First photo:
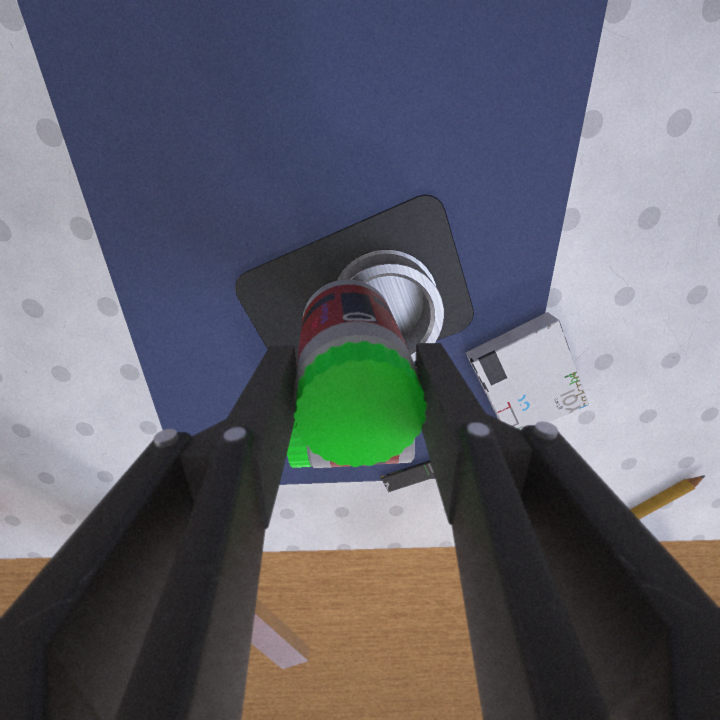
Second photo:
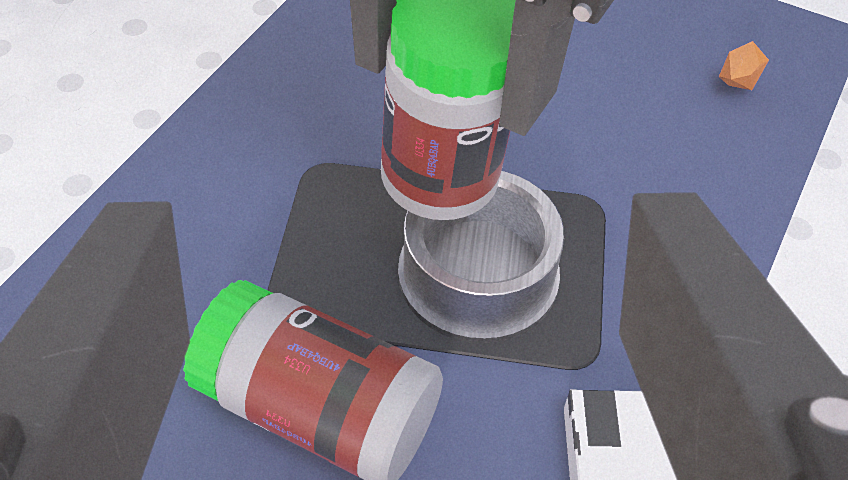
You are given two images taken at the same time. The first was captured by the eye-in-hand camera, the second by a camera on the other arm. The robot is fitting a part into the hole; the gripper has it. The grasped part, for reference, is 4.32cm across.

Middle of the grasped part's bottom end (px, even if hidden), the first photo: (347, 321)
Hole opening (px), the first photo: (388, 319)
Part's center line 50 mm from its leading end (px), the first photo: (354, 373)
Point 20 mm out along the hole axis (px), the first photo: (392, 334)
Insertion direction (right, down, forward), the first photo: [-0.02, -0.45, 0.89]
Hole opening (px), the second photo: (484, 228)
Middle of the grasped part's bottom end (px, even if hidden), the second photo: (439, 174)
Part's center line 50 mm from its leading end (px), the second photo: (452, 80)
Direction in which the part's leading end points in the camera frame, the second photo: [-0.06, 0.55, 0.84]
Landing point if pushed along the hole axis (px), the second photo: (438, 196)
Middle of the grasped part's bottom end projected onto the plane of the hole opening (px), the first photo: (347, 312)

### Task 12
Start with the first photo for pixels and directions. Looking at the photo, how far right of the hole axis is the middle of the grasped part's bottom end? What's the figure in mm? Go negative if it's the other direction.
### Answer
-21.1

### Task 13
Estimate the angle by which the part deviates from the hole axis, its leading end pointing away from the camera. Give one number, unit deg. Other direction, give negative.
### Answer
-2.7

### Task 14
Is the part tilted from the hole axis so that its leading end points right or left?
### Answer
Left

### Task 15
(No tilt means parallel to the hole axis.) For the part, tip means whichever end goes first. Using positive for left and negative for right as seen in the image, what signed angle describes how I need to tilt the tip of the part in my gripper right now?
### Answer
-3.8°

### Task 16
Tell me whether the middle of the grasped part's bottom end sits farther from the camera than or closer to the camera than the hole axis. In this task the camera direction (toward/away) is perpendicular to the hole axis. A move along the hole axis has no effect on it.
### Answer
Closer

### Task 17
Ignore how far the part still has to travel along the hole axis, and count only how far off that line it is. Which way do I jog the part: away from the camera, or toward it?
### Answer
away

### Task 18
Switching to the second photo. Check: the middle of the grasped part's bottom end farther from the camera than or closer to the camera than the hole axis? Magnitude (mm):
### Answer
Farther, 12.8 mm

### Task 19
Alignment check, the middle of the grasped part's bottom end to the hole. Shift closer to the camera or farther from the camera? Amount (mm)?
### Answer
Closer, 12.8 mm
